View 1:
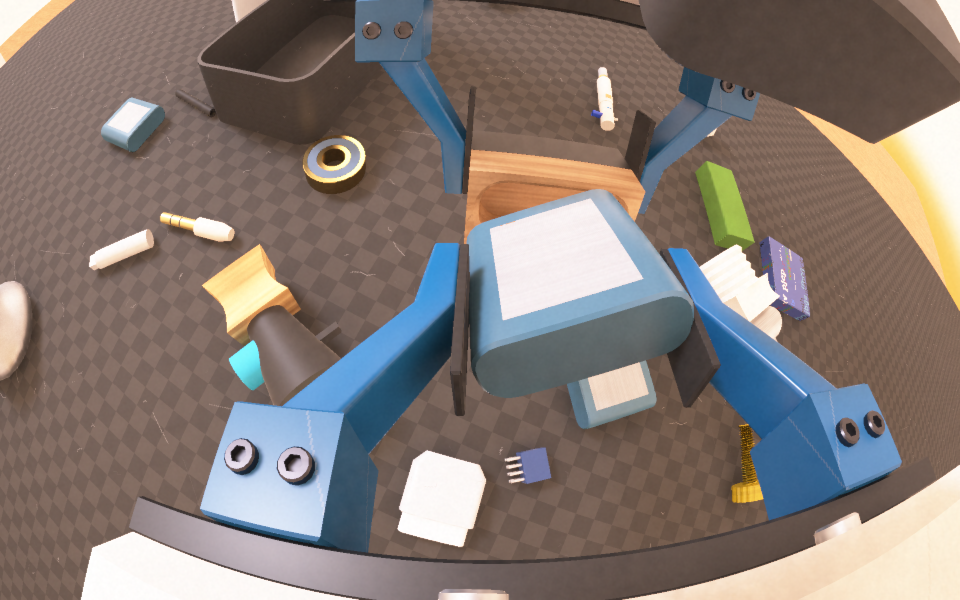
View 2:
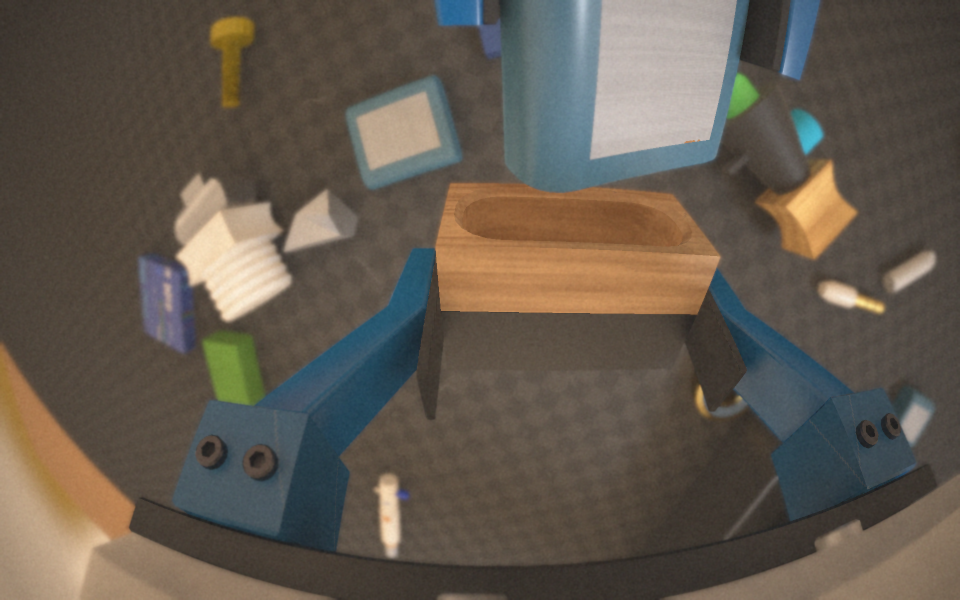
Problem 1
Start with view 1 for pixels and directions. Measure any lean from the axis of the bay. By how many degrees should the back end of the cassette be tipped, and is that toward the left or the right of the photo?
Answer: 5°, toward the left.
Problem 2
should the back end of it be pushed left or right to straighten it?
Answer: left
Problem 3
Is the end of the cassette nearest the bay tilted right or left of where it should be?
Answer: left
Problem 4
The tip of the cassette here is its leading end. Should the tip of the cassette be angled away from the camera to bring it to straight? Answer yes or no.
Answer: no
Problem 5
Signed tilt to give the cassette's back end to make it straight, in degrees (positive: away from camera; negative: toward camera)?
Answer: +6°
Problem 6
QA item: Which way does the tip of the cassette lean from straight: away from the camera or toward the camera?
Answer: The tip leans 6° away from the camera.
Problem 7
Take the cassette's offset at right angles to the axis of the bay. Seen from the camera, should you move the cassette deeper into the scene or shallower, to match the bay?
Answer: Deeper
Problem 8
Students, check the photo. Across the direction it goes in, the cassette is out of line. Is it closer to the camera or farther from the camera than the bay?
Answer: Closer
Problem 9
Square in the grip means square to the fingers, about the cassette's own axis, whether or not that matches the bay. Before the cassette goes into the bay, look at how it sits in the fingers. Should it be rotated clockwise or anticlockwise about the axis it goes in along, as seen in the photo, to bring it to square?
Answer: It should be rotated clockwise.
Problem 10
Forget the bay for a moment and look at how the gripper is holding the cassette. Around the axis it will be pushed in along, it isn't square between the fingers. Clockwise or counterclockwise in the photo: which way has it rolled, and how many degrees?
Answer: counterclockwise, 19 degrees
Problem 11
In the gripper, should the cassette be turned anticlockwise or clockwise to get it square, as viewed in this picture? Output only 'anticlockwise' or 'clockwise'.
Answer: clockwise
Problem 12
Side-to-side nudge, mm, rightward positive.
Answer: 3 mm
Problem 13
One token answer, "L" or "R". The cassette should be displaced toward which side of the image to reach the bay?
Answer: R
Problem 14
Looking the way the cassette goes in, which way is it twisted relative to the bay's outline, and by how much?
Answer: Counterclockwise, 24°
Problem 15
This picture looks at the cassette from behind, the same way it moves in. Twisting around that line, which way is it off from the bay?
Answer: Counterclockwise.
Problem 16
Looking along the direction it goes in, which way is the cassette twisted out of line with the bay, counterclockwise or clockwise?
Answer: It's twisted 24° counterclockwise out of line.
